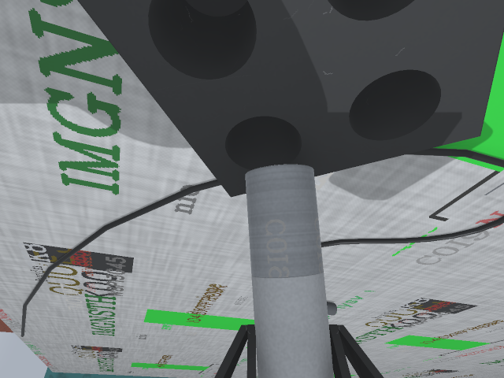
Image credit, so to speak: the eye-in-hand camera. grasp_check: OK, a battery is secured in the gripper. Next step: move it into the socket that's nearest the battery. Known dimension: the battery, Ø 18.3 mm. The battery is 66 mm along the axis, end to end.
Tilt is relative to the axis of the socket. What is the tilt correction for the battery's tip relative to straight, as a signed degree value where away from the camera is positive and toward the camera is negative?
+29°

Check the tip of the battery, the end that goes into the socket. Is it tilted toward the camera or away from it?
Toward the camera

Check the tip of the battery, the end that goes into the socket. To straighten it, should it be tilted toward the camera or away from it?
Away from it

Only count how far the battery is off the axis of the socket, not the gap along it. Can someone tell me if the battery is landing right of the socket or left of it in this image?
It's landing right of it.

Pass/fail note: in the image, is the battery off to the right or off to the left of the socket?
Off to the right

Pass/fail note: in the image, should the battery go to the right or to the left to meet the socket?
To the left

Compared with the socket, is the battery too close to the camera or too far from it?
Too far

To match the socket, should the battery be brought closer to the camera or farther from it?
Closer

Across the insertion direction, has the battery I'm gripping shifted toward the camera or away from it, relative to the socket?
It has shifted away from the camera.
